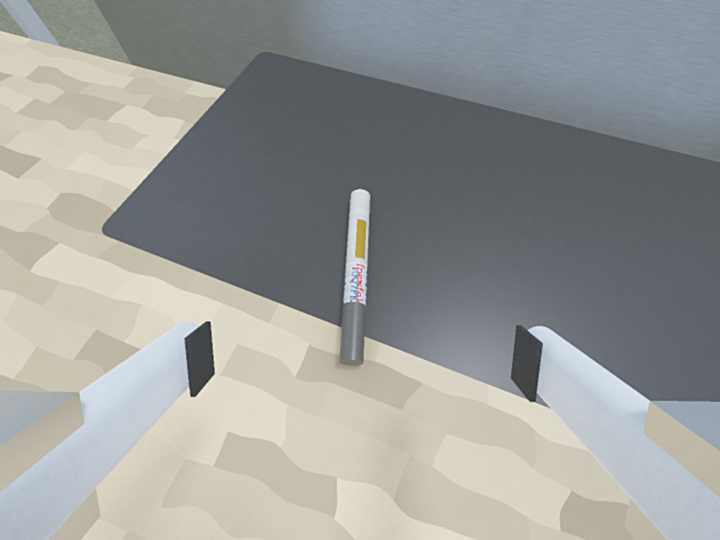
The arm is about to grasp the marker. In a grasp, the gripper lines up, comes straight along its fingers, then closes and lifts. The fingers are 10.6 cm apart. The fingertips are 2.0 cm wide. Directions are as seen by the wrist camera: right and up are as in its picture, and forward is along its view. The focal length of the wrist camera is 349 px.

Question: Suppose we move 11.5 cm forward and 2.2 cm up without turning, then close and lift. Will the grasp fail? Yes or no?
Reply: Yes
